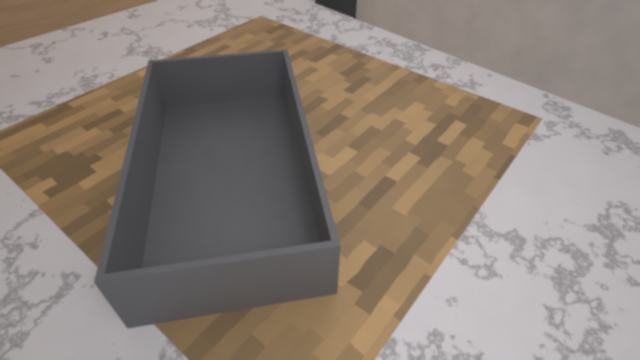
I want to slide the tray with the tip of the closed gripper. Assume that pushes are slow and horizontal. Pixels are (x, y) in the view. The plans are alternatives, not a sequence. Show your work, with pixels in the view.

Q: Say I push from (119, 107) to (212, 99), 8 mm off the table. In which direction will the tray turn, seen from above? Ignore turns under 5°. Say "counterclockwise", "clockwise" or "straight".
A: Center of mass: (227, 164)
Looking along the push, its line passes 102 mm left of the center of mass.
Pushing on the left turns it clockwise.
Answer: clockwise

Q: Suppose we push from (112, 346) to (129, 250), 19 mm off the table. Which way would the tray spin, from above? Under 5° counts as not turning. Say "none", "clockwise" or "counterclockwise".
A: Center of mass: (227, 164)
Looking along the push, its line passes 58 mm left of the center of mass.
Pushing on the left turns it clockwise.
Answer: clockwise

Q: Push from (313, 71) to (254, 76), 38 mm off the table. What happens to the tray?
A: Center of mass: (227, 164)
Looking along the push, its line passes 84 mm right of the center of mass.
Pushing on the right turns it counterclockwise.
Answer: It slides, and turns counterclockwise by about 15° (seen from above).

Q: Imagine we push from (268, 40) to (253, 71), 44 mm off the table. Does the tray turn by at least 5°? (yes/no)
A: Center of mass: (227, 164)
Looking along the push, its line passes 1 mm left of the center of mass.
That leaves almost no lever to turn it.
Answer: no

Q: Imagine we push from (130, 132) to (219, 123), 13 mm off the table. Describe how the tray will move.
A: Center of mass: (227, 164)
Looking along the push, its line passes 56 mm left of the center of mass.
Pushing on the left turns it clockwise.
Answer: It slides, and turns clockwise by about 25° (seen from above).

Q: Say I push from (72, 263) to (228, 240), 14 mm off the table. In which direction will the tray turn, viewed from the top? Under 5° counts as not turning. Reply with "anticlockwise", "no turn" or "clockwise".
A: Center of mass: (227, 164)
Looking along the push, its line passes 69 mm right of the center of mass.
Pushing on the right turns it counterclockwise.
Answer: anticlockwise

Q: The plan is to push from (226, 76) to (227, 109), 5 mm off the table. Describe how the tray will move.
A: Center of mass: (227, 164)
The line of the push goes through the center of mass.
That leaves almost no lever to turn it.
Answer: It slides along with almost no turn.

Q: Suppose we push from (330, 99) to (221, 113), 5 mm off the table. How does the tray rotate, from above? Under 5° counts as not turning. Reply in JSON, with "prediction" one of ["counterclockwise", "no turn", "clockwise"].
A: Center of mass: (227, 164)
Looking along the push, its line passes 83 mm right of the center of mass.
Pushing on the right turns it counterclockwise.
Answer: {"prediction": "counterclockwise"}
